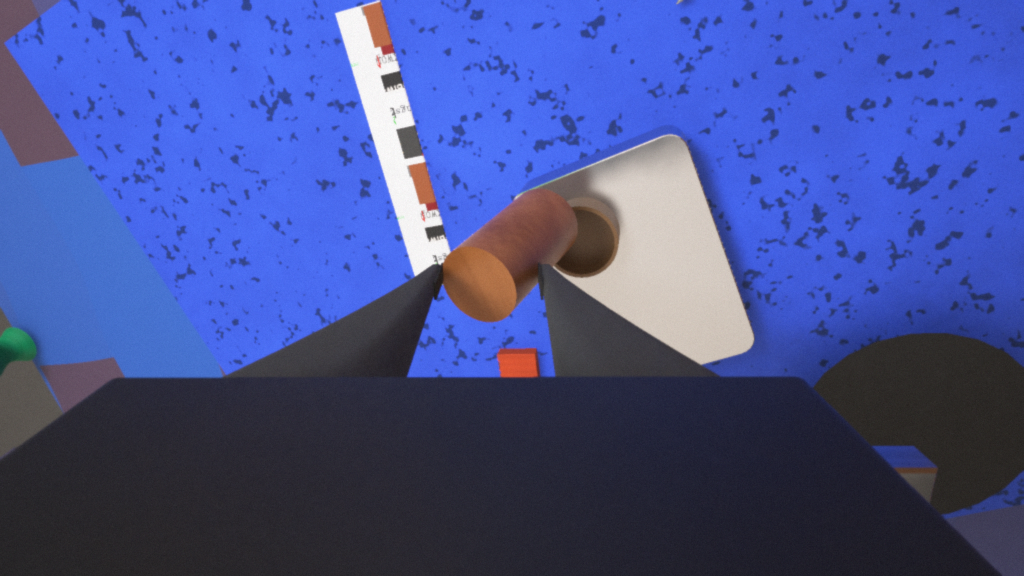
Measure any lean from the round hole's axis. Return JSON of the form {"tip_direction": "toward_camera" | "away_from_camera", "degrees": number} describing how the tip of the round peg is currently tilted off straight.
{"tip_direction": "toward_camera", "degrees": 13}
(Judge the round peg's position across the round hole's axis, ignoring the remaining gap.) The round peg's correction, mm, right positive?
15.2 mm
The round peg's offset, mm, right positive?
-15.2 mm
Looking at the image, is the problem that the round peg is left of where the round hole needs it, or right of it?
It's left of it.
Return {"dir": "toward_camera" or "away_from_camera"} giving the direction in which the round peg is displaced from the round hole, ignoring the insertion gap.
{"dir": "toward_camera"}
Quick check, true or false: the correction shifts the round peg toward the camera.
False
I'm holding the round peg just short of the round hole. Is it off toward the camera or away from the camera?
It's off toward the camera.
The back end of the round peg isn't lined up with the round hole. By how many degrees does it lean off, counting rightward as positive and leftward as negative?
-12°
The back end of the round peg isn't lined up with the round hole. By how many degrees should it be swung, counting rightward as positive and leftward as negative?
+12°
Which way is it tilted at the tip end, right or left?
right
